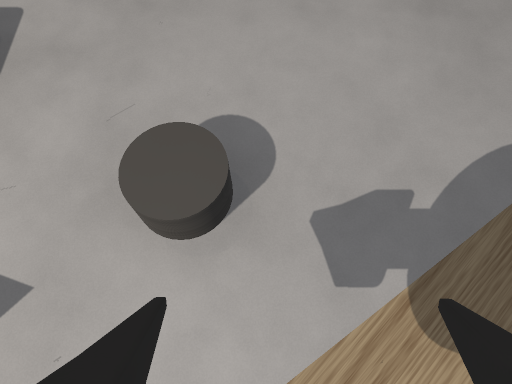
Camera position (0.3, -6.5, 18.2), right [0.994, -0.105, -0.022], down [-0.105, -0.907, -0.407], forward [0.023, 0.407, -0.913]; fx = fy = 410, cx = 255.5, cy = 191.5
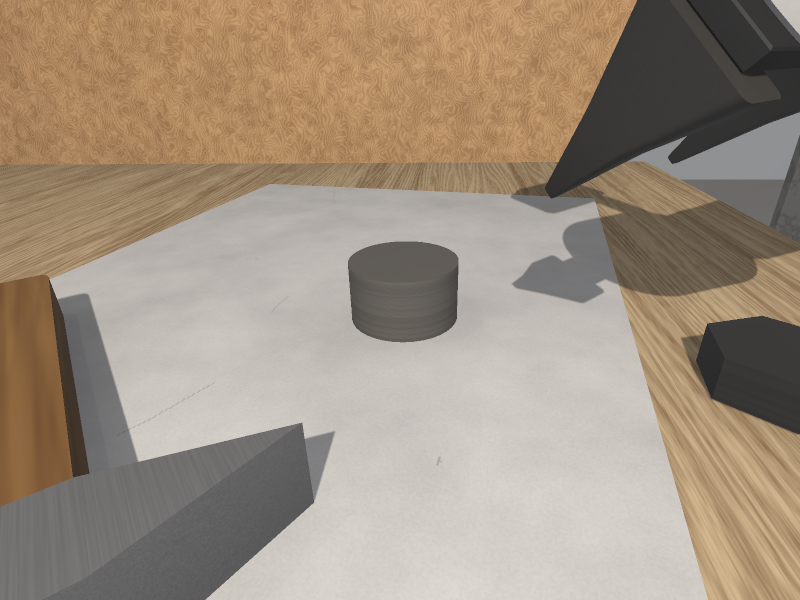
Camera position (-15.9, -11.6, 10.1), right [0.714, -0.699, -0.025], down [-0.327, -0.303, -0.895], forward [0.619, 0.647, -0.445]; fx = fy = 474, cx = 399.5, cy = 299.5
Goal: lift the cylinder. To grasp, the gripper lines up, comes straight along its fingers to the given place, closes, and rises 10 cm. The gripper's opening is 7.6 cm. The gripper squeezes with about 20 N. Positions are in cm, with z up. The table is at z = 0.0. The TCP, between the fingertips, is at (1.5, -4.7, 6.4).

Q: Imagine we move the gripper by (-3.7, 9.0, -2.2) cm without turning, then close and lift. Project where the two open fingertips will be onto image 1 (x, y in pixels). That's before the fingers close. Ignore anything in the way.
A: (85, 101) and (267, 100)

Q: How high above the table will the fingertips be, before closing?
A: 4.2 cm

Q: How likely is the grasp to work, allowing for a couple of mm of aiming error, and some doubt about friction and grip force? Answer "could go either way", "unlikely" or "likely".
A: unlikely

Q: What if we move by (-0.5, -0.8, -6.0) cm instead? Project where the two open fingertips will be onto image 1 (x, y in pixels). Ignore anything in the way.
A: (187, 347) and (375, 348)

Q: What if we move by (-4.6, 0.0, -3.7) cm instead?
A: (60, 332) and (271, 334)

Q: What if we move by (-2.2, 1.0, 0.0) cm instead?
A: (90, 276) and (353, 277)

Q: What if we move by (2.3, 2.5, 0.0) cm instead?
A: (237, 209) and (487, 209)
